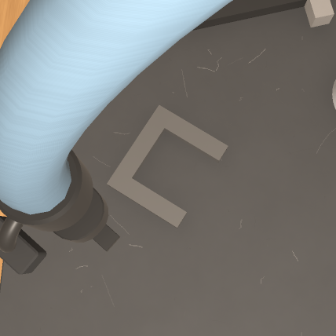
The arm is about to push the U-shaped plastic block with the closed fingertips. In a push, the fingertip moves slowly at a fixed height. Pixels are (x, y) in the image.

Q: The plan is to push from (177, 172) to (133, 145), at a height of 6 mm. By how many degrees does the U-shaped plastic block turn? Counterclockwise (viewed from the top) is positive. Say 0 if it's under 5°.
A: 0
